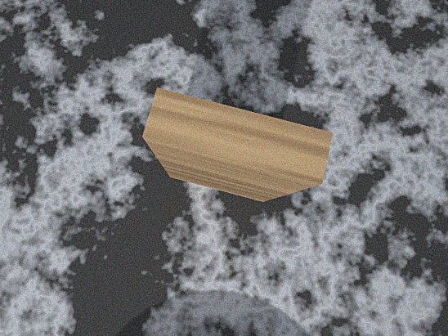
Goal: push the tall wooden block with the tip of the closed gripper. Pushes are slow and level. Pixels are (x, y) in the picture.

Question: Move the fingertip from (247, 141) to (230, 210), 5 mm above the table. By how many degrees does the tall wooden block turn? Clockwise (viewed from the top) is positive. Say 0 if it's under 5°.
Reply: 53
